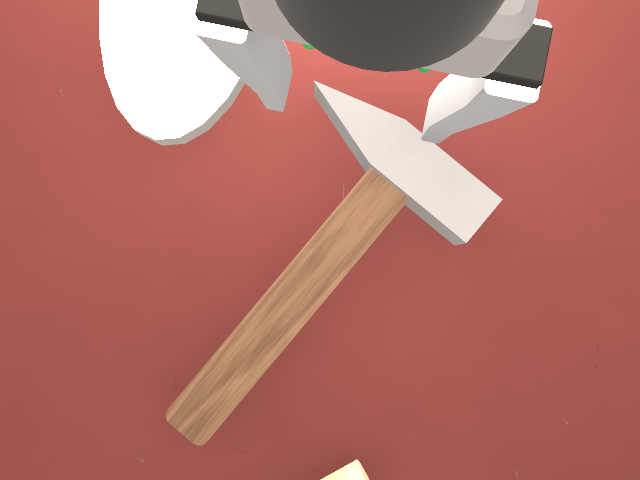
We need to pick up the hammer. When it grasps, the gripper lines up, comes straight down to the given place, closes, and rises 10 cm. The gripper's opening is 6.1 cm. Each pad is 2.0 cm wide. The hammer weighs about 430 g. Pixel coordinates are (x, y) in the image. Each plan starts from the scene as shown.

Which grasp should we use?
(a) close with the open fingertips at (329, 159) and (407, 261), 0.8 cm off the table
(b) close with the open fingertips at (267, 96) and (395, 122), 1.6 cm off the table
(a)

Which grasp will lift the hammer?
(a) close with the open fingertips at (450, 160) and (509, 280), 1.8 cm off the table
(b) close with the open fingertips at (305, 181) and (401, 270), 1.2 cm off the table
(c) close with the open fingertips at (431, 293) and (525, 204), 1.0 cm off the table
(b)

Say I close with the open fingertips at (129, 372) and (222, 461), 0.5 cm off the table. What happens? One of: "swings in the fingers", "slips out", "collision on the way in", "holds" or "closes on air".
swings in the fingers

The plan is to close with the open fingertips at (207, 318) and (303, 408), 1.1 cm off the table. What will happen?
It swings in the fingers, since they grip too far from its center of mass.

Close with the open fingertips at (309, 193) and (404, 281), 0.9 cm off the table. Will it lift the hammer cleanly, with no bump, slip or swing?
Yes.
